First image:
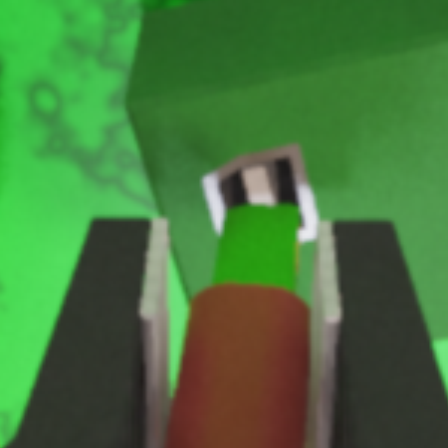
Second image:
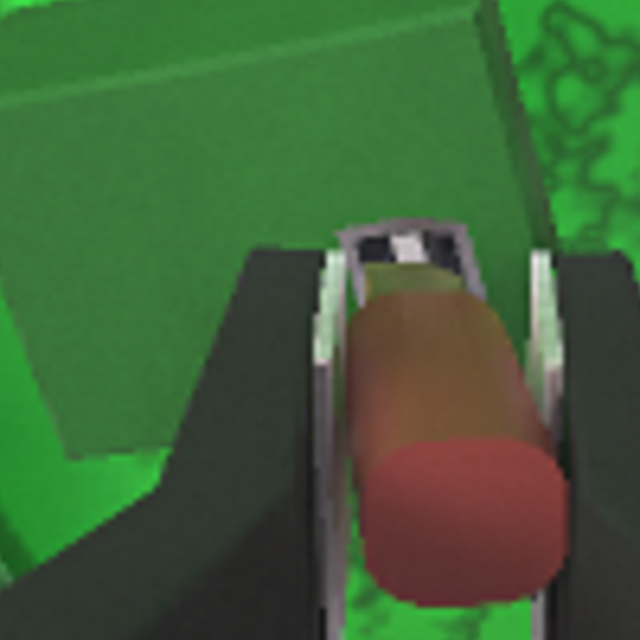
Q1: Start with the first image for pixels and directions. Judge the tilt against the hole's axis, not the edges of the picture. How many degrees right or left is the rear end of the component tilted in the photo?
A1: 5° left.
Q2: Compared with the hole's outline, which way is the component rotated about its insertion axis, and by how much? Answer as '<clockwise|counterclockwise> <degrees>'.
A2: clockwise 14
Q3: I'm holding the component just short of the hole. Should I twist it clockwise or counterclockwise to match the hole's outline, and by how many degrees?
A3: Counterclockwise, 14 degrees.
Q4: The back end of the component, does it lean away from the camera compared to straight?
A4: Yes
